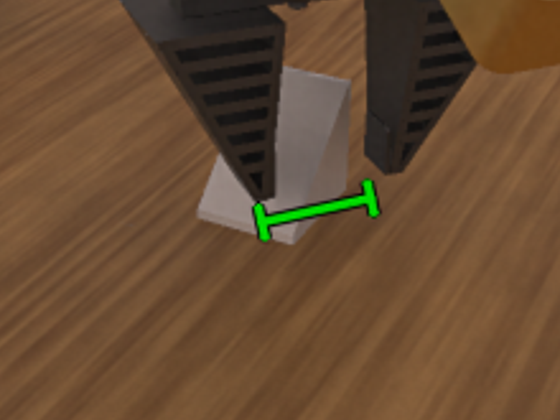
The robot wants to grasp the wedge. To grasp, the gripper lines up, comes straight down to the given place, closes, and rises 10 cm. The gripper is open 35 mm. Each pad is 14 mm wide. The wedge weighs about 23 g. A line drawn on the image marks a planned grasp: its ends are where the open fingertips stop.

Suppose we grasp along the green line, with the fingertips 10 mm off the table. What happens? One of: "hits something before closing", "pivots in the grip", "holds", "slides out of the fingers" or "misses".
slides out of the fingers
